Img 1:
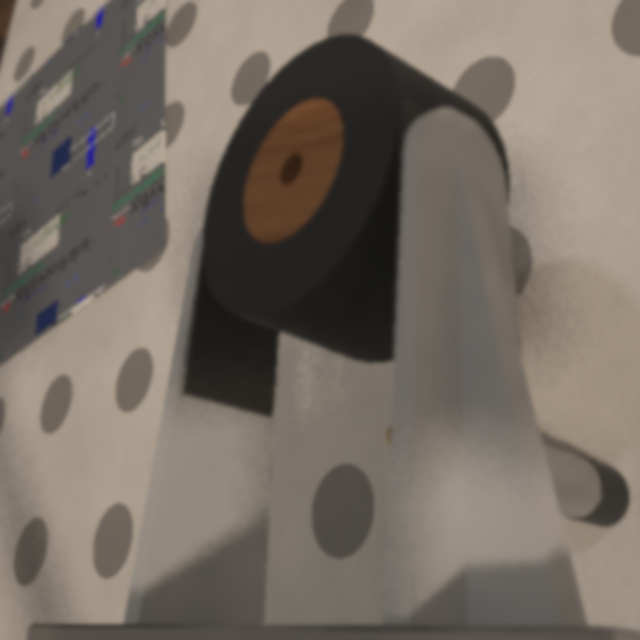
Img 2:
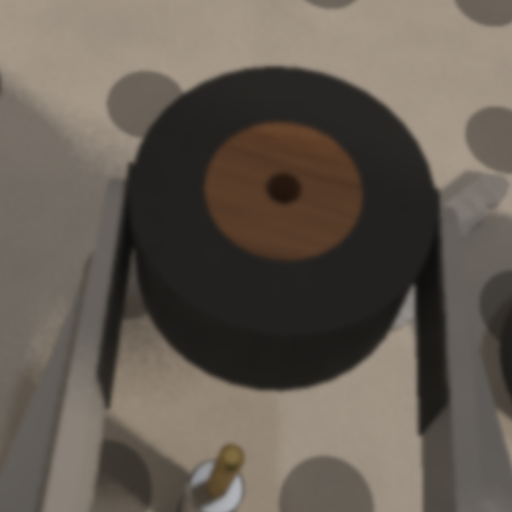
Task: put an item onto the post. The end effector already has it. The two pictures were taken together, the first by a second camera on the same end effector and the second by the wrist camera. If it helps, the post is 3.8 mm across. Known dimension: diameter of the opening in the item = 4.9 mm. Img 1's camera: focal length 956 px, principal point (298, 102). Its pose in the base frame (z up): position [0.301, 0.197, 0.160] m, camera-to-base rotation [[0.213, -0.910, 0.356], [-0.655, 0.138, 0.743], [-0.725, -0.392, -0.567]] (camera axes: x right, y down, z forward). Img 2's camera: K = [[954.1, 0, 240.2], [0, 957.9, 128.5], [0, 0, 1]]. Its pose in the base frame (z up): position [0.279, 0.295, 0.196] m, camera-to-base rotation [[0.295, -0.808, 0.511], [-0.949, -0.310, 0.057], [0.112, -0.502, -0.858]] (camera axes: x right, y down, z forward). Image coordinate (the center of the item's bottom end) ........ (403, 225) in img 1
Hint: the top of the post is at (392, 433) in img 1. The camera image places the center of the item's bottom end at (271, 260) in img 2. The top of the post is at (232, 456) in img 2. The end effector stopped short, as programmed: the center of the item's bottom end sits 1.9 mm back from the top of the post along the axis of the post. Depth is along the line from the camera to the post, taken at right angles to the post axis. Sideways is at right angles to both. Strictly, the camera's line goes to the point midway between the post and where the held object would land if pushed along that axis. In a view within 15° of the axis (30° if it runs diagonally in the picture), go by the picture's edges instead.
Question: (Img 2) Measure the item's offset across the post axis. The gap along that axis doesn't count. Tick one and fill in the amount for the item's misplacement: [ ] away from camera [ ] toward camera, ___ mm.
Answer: Away from camera, 28.3 mm
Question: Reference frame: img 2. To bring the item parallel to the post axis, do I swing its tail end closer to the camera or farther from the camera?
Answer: closer
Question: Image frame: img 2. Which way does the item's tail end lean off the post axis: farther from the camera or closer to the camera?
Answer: farther
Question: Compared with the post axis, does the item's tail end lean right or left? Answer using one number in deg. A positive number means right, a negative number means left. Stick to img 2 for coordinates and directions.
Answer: -5
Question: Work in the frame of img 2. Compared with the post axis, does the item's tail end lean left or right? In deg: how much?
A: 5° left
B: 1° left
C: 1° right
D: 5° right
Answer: A
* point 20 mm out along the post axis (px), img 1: (283, 401)
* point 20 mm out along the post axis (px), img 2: (249, 421)
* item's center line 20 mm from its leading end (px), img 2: (282, 193)
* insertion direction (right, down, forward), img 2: [-0.11, 0.50, 0.86]
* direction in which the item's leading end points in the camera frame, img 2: [-0.05, 0.56, 0.83]
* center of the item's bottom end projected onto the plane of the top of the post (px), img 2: (269, 265)
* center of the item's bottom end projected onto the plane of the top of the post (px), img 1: (412, 229)
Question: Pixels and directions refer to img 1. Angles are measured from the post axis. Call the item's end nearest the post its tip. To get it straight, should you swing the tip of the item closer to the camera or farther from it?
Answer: farther
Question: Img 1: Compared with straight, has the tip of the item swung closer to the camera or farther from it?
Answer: closer
